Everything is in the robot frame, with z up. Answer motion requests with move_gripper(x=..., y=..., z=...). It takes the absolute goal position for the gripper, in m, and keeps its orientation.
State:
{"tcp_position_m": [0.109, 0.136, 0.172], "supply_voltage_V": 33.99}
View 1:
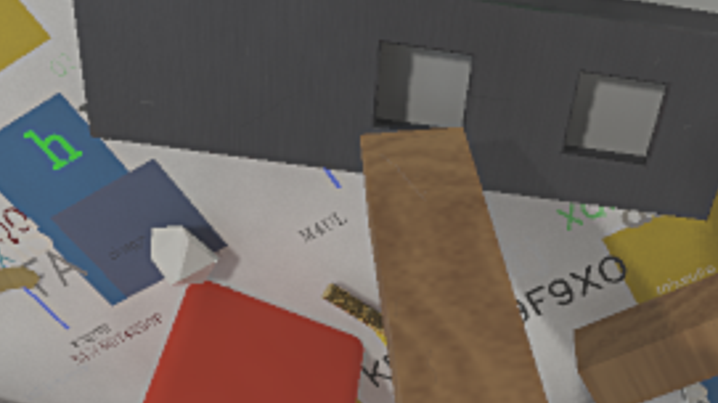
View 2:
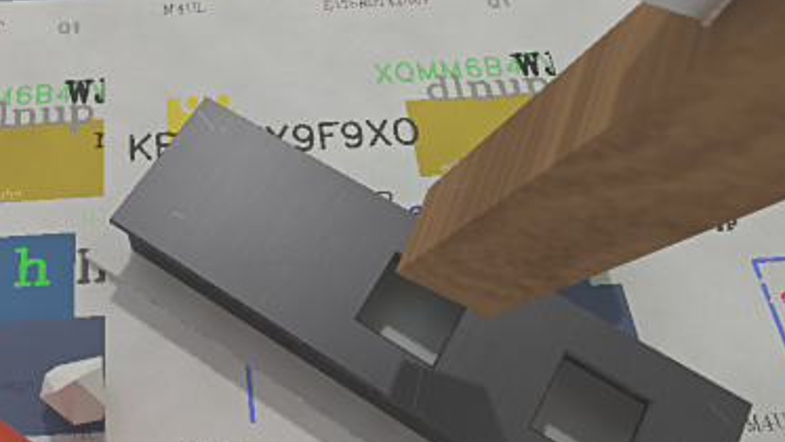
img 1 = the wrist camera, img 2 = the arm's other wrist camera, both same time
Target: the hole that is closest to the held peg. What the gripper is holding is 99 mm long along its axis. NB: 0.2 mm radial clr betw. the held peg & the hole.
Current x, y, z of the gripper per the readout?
[0.109, 0.136, 0.172]
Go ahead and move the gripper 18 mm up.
move_gripper(x=0.109, y=0.136, z=0.190)
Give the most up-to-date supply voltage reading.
33.99 V
